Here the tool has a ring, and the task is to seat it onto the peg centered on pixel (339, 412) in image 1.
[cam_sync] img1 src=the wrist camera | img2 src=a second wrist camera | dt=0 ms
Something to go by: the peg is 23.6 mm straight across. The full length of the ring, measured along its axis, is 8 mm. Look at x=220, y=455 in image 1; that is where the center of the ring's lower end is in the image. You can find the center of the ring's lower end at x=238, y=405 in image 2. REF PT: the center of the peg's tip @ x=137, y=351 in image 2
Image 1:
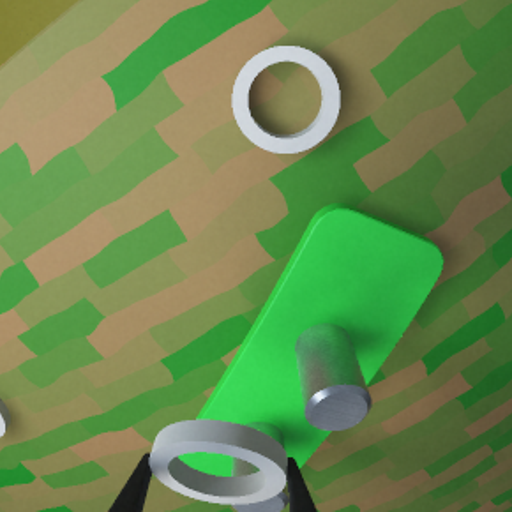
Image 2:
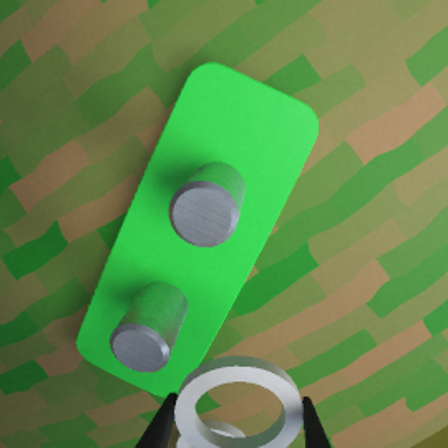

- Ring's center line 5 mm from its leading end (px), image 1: x=218, y=468
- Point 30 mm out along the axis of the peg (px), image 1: x=355, y=475
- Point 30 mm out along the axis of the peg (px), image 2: x=112, y=398
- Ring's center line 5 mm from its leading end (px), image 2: x=239, y=413
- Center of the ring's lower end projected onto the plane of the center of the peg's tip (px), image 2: x=242, y=368
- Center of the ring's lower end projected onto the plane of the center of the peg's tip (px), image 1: x=223, y=408

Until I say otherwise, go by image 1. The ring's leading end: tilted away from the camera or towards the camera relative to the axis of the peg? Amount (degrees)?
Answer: Towards, 8.6°

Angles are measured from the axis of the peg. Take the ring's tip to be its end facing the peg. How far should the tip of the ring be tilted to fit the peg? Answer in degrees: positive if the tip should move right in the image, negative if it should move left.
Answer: -6.4°

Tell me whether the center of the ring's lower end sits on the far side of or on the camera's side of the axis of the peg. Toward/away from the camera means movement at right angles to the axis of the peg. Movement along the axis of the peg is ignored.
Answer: Camera's side

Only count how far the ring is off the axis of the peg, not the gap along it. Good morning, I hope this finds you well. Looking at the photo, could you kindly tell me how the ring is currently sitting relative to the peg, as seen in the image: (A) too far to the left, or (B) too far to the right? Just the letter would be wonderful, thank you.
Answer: A

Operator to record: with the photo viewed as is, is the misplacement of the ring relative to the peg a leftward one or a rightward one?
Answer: Leftward

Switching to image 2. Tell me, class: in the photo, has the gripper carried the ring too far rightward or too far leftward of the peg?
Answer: It has carried it too far rightward.

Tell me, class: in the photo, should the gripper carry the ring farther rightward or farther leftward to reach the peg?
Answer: It should carry it farther leftward.
